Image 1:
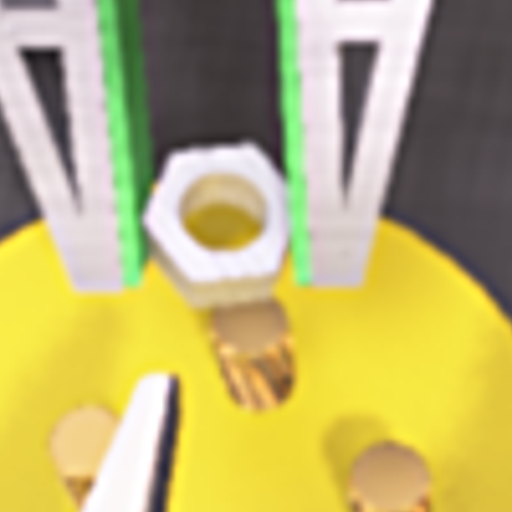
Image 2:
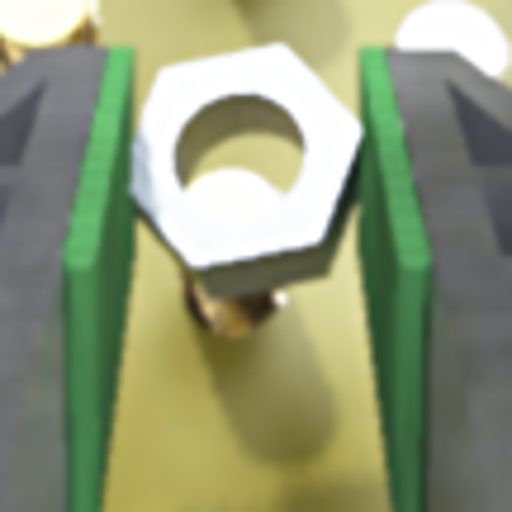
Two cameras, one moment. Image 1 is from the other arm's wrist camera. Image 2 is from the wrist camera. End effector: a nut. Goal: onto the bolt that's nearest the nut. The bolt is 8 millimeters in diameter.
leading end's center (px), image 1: (221, 242)
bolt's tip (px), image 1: (248, 320)
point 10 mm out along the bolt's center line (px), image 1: (239, 275)
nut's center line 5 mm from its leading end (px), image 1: (222, 220)
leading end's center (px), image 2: (253, 196)
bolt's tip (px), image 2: (230, 222)
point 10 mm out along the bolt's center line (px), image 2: (229, 172)
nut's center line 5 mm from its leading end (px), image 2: (243, 165)
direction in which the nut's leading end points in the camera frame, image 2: [0.13, 0.50, 0.86]
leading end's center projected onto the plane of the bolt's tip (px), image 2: (253, 256)
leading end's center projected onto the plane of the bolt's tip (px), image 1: (233, 299)

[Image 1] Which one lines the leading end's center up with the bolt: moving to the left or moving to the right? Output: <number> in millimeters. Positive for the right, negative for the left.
1.0

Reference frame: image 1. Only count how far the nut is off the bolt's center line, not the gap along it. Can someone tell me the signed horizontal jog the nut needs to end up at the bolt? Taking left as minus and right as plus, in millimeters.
+1.0 mm

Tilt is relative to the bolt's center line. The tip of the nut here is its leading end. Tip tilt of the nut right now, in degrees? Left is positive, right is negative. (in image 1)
+7°

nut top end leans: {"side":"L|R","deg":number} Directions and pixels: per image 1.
{"side":"R","deg":7}

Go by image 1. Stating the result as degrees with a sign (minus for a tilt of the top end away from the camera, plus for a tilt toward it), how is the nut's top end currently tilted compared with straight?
+5°

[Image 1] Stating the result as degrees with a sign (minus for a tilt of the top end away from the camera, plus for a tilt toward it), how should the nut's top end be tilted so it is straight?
-5°

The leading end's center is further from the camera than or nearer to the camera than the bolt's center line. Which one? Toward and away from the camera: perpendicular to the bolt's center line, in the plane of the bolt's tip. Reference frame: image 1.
further

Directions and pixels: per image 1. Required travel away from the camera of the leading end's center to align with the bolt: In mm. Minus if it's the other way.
-2.7

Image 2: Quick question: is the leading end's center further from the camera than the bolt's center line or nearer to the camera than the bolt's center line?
nearer

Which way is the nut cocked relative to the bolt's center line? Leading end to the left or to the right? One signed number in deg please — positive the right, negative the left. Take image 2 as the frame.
8
